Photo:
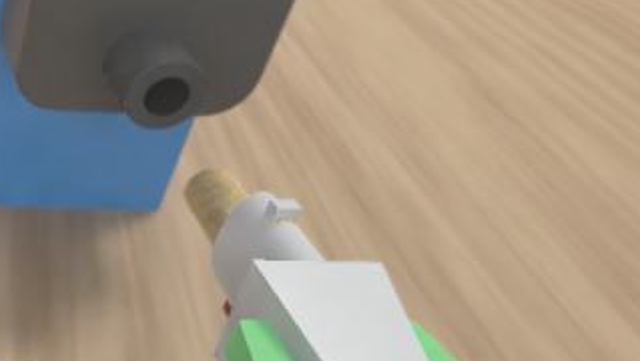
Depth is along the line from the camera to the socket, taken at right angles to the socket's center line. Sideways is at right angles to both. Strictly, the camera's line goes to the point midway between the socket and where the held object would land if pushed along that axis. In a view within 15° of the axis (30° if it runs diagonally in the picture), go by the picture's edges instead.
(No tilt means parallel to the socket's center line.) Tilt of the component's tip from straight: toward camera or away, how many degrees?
Away, 2°
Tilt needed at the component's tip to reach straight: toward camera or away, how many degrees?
Toward, 2°
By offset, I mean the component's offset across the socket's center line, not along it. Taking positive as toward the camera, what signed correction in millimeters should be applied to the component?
+3 mm
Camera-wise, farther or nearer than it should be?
Farther
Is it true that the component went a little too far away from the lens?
Yes
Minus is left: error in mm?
-3 mm
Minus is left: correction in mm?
3 mm
